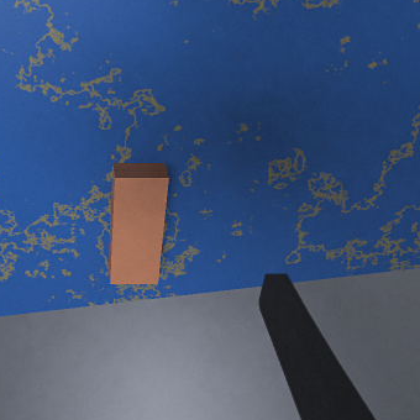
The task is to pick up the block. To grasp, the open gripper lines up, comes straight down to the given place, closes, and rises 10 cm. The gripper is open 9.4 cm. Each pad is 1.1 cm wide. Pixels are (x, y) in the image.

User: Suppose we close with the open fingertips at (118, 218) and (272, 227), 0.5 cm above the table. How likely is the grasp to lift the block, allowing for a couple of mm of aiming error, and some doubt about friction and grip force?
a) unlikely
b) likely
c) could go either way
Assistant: a
